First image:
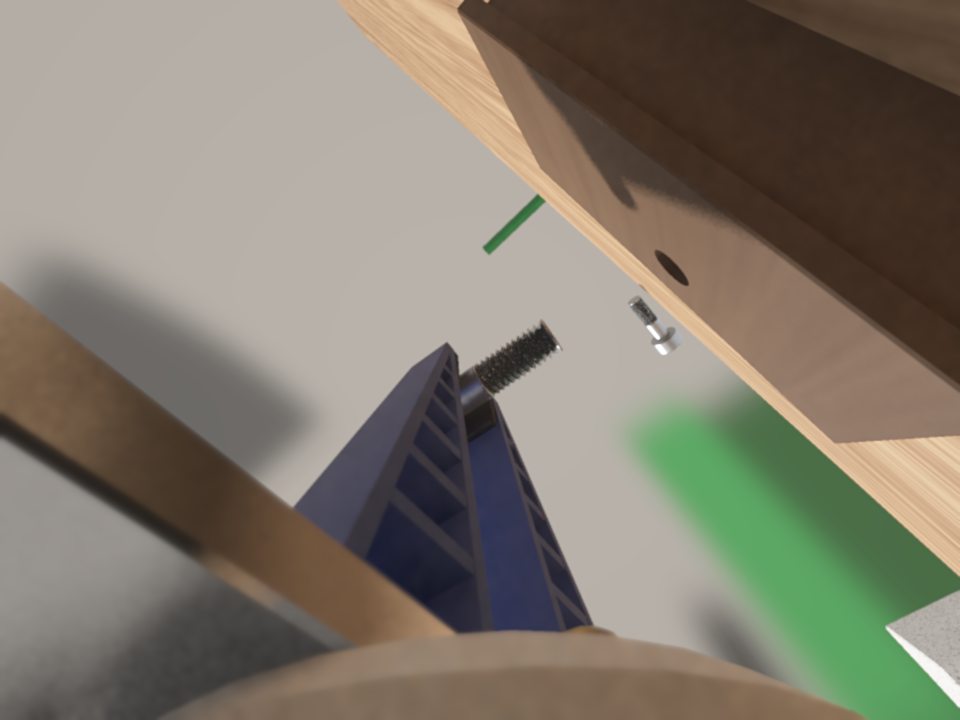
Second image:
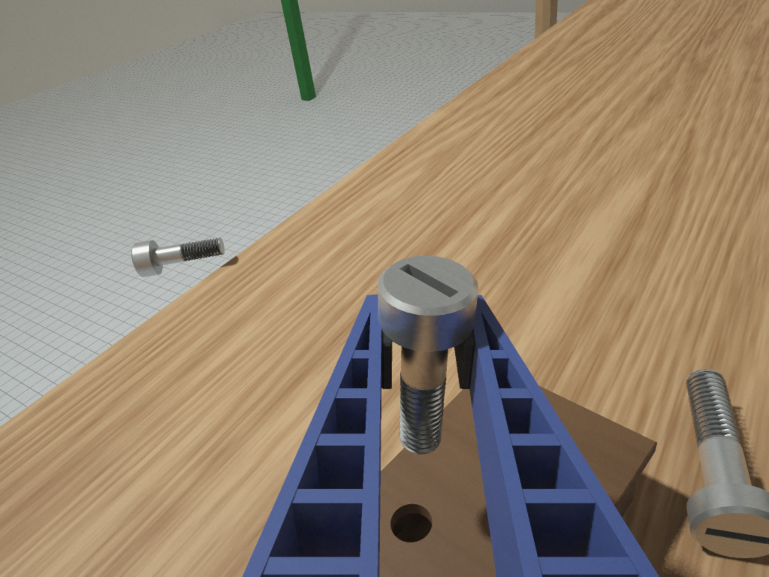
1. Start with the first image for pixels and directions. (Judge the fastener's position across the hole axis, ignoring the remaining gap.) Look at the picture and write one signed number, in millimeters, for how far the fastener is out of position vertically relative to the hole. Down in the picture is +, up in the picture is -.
-5.8 mm

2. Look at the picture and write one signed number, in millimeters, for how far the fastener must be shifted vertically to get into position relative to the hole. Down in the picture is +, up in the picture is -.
+5.8 mm

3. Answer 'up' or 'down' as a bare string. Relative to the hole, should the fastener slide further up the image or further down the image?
down

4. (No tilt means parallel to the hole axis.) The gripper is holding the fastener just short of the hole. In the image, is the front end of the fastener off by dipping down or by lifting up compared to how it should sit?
down

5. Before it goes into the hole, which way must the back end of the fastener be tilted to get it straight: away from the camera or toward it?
The back end must be tilted 3.0° away from the camera.

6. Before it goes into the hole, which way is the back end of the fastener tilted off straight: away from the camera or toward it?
The back end is tilted 3.0° toward the camera.
